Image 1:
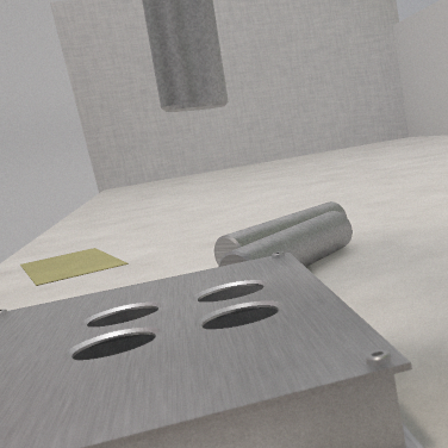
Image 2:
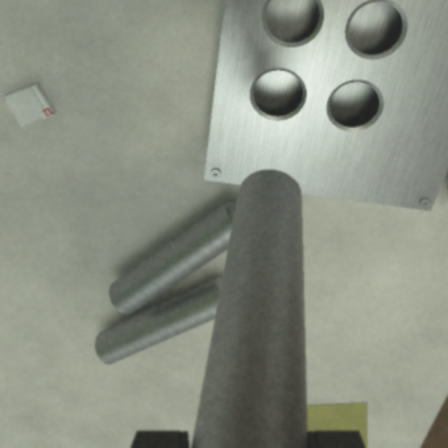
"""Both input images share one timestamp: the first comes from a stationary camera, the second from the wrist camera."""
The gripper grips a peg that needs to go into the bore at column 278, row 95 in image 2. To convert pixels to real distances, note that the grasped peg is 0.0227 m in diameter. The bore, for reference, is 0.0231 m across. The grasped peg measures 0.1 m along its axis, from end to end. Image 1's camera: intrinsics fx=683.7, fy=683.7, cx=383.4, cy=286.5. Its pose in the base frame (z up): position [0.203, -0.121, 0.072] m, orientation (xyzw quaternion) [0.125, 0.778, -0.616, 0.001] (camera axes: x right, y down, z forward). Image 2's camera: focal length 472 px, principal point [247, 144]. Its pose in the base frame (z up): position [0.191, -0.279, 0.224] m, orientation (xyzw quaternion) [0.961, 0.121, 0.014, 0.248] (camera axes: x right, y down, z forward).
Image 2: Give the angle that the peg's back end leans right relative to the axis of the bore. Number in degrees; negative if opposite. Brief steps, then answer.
Leading end at [270, 194]
50 mm back along its center line: [261, 301]
If it were straight, that would be at [271, 302]
The difference has a component of 10.1 px left
At about 3.78 px/mm, that's 10.1 / 3.78 = 2.7 mm
Its back end leans asin(2.7 / 50) = 3° that way, so its leading end points right
=> -3
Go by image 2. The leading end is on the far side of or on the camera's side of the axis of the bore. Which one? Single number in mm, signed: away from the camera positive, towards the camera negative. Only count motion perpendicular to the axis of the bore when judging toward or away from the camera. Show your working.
Image 2: leading end at [270, 194], bore at [278, 95]
Image 1: leading end at [195, 108], bore at [230, 290]
Let g be the gap along the axis, d the offset away from image 2's camera, and s the offset to the right in image 2
s ≈ -4.6 mm
In image 2 it looks 35.1 mm out along the axis: 0.39 g + 0.92 d + 0.02 s = 35.1
In image 1 it looks 63.7 mm out along the axis: 0.98 g + 0.2 d - 0.05 s = 63.7
Solving: g = 62.4 mm, d = 11.8 mm
=> 11.8
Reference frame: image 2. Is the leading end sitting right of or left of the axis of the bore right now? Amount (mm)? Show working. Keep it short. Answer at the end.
Leading end at [270, 194], bore at [278, 95]
Gap along the axis ≈ 62.4 mm
Pushed straight in, it lands at [269, 119]
Its miss has a component of 9.8 px left
Scale that way ≈ 2.14 px/mm
Offset = 9.8 / 2.14 = 4.6 mm
=> 4.6 mm left
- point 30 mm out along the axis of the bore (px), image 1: [211, 205]
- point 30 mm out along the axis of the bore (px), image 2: [279, 123]
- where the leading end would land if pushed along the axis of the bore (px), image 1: [233, 282]
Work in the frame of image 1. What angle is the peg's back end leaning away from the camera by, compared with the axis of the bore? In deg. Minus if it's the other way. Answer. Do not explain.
0
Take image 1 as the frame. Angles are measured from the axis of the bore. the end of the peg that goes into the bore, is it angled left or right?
left
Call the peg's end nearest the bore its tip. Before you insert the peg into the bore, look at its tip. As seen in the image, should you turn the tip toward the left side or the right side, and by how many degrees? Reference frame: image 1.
The right side, 3 degrees
